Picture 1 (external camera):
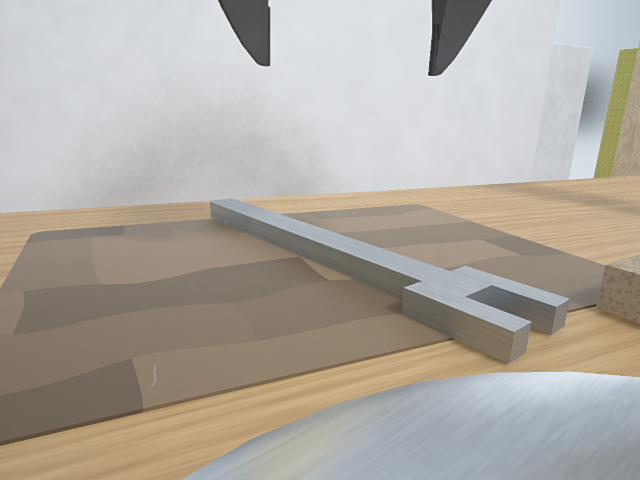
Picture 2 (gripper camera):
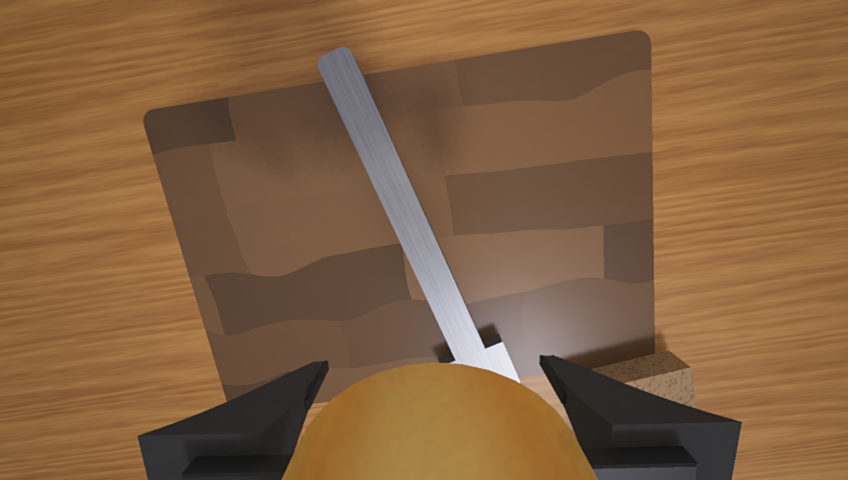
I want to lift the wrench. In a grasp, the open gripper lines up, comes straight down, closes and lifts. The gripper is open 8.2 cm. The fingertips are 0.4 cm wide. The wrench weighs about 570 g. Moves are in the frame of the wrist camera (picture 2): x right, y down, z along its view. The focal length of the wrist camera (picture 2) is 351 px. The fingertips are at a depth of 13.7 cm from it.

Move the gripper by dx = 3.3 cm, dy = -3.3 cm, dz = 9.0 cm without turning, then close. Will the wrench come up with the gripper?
No.

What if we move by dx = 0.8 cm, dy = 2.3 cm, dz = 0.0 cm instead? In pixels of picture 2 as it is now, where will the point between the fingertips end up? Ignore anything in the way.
[452, 420]

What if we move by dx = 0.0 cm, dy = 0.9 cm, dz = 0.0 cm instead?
[433, 386]

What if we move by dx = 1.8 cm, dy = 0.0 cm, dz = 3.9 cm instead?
[467, 334]

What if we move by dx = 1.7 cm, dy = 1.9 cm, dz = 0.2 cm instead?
[475, 407]
